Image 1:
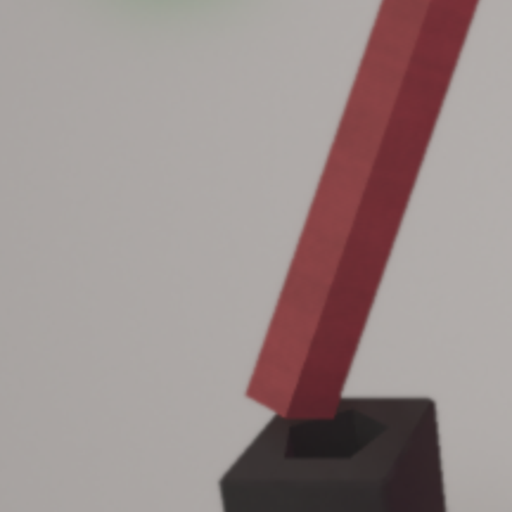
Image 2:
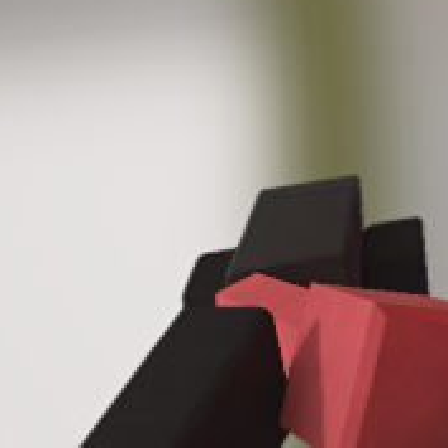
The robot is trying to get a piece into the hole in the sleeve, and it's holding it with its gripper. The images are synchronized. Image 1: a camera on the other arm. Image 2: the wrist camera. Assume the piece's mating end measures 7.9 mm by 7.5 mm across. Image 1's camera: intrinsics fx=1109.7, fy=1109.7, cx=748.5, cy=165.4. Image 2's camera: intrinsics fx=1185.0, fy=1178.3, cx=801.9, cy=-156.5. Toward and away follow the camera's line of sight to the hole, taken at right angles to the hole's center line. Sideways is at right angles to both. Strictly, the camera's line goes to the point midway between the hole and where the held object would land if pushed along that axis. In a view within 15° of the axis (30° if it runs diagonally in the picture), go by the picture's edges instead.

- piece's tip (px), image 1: (291, 402)
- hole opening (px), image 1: (333, 435)
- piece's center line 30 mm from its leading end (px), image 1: (399, 93)
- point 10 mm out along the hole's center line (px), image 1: (320, 333)
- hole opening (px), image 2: (292, 317)
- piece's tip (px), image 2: (246, 308)
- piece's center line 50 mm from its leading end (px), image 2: (363, 358)
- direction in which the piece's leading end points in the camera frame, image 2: [-0.58, 0.22, 0.78]
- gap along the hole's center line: 1.6 mm
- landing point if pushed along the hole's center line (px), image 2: (248, 302)
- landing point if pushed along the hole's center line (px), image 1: (293, 418)

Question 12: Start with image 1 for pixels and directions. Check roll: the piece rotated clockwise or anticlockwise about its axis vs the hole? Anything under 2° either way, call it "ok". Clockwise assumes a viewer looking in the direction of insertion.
clockwise

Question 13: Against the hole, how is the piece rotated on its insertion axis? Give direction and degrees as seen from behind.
Clockwise 21.5°

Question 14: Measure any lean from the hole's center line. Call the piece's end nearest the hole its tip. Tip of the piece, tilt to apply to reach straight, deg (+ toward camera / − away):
-5.0°

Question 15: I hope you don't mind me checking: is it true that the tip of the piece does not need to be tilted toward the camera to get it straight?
Yes

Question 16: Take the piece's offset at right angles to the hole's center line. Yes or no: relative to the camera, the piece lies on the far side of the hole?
Yes

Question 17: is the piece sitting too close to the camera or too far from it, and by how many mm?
too far from the camera, 4.8 mm

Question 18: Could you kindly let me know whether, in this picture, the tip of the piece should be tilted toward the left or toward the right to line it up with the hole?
The tip should be tilted toward the right.

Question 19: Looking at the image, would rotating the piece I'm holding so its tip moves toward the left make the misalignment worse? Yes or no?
Yes
